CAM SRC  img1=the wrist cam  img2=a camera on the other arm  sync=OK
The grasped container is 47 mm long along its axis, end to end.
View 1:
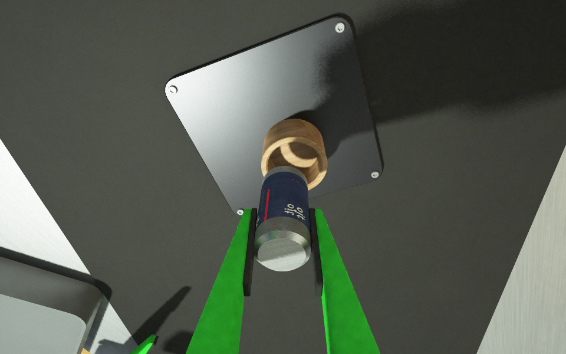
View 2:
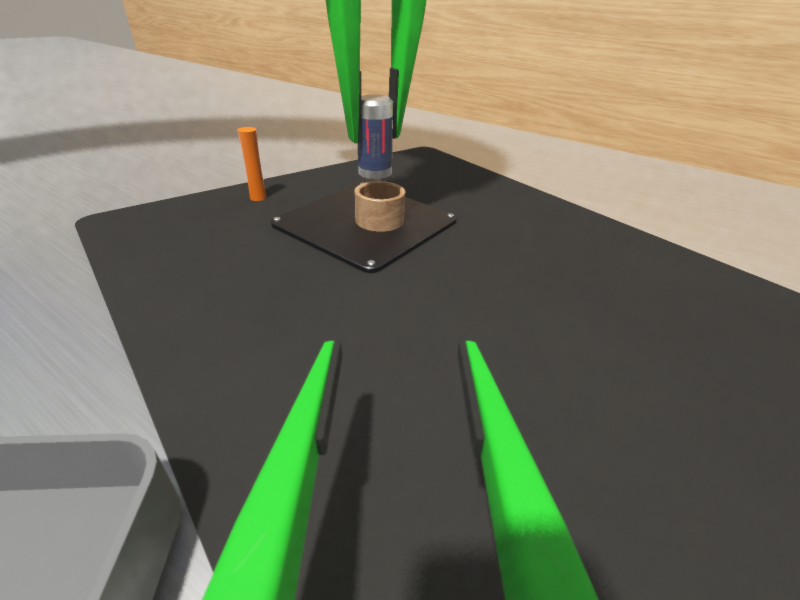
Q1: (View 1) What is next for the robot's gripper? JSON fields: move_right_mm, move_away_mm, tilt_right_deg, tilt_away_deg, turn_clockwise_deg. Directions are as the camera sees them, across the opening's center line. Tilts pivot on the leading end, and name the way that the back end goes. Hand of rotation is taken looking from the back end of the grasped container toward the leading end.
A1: {"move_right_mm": 4.8, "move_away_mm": -1.4, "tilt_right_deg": 1, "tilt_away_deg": 0, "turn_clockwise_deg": 0}

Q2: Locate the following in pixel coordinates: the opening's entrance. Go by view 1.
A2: [294, 167]

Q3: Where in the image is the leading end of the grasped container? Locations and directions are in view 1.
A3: [285, 182]

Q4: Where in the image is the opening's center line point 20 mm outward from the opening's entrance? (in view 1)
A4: [295, 189]

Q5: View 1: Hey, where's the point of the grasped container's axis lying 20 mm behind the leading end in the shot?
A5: [283, 208]

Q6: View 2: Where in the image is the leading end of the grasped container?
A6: [375, 175]

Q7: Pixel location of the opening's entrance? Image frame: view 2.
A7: [380, 190]

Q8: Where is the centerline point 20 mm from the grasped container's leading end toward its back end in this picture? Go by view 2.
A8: [374, 144]

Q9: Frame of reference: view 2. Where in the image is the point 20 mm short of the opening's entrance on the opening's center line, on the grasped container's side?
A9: [380, 161]

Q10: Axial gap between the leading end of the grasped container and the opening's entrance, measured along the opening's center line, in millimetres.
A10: 11.9 mm

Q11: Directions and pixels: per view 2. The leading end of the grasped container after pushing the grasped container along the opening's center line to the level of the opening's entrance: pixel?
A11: [375, 192]

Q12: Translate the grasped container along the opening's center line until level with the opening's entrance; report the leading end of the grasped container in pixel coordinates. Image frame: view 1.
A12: [285, 169]

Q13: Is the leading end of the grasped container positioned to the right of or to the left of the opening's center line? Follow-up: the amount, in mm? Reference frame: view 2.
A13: 3.4 mm left

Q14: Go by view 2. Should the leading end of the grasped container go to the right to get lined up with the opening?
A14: yes
